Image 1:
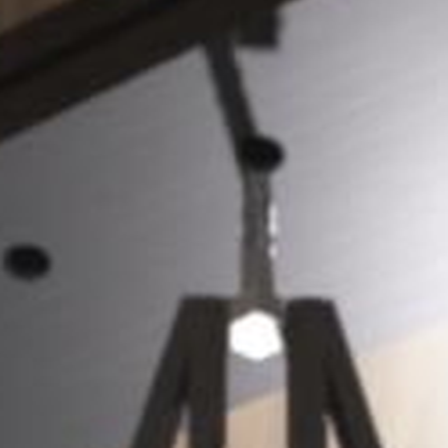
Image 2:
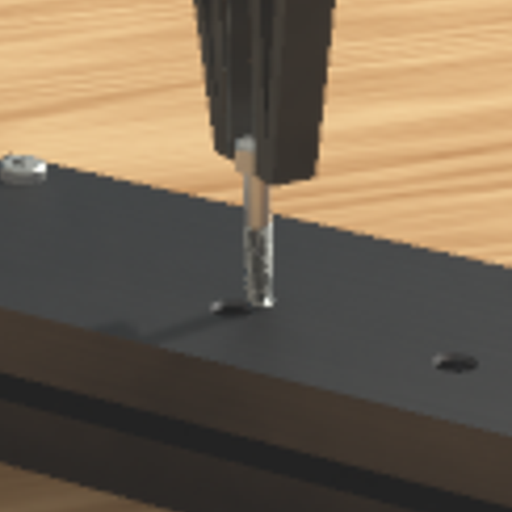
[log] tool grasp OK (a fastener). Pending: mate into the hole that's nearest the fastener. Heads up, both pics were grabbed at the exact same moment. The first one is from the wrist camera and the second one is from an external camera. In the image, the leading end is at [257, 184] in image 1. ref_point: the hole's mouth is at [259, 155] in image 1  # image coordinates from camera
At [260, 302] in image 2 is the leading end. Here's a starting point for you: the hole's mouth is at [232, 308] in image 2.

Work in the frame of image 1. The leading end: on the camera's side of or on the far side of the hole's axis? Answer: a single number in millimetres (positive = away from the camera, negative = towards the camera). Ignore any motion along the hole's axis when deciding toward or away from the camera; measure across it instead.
3.3
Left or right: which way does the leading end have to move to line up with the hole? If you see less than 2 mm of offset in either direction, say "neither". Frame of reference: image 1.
neither
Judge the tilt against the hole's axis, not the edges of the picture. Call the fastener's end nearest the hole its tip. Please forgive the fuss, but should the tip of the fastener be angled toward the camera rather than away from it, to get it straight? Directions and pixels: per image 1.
Yes
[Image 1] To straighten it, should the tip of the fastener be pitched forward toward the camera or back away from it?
The tip should be pitched forward toward the camera.
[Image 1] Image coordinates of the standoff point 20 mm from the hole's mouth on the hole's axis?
[254, 325]
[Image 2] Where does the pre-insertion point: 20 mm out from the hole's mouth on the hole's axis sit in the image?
[237, 136]
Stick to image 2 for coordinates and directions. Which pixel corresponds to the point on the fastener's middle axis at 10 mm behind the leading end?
[258, 217]
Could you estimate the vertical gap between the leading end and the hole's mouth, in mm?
0.2
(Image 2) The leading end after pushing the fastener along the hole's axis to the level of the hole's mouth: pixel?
[260, 304]
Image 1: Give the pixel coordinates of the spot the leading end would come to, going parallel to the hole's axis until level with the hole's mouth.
[257, 182]
